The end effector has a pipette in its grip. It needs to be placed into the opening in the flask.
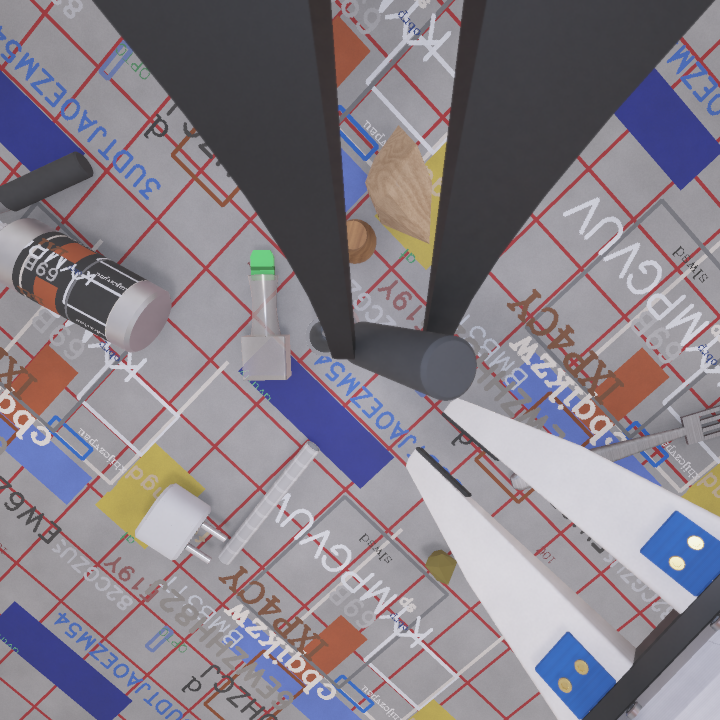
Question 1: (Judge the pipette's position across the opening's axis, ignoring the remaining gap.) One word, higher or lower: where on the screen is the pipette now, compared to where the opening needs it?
higher
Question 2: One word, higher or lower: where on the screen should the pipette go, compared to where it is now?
lower
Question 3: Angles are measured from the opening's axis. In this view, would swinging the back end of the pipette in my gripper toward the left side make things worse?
No
